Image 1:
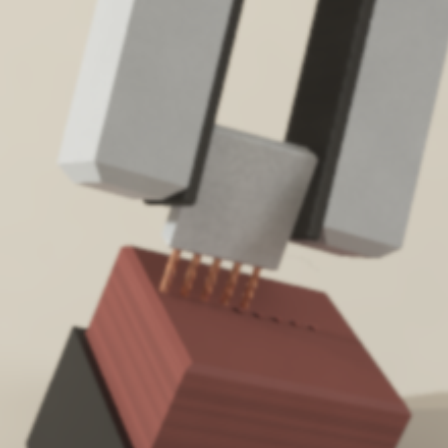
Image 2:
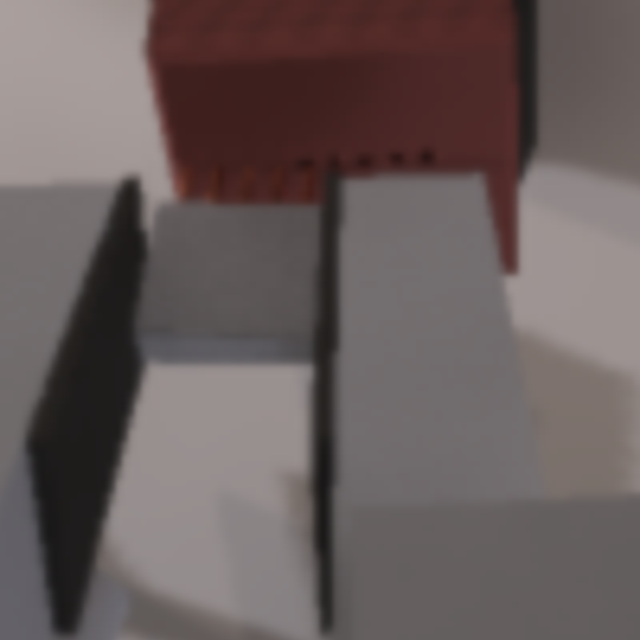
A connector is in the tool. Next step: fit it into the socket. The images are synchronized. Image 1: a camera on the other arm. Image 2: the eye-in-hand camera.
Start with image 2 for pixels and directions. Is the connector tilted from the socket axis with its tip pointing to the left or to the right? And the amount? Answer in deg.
3 degrees right
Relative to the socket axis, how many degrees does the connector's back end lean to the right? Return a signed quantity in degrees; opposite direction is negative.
-3
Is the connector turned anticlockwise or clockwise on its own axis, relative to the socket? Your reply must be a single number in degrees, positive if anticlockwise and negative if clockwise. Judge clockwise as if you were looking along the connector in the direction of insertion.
-3
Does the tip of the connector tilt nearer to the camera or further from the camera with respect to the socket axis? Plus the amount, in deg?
5 degrees further
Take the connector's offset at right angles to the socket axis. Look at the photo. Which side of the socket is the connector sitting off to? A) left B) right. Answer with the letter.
A
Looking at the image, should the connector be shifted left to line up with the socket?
No
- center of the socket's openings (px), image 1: (275, 319)
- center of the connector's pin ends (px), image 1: (204, 299)
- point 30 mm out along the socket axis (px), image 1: (375, 97)
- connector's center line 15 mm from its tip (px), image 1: (244, 181)
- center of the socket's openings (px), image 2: (365, 162)
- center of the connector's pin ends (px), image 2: (249, 170)
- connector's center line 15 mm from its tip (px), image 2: (233, 299)
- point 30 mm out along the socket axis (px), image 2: (374, 464)
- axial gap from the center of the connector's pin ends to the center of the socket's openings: 0.4 mm
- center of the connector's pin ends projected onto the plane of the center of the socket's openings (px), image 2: (249, 167)
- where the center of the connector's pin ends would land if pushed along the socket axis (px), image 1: (203, 302)
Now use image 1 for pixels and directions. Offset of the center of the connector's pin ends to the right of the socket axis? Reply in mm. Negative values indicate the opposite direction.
-8.7
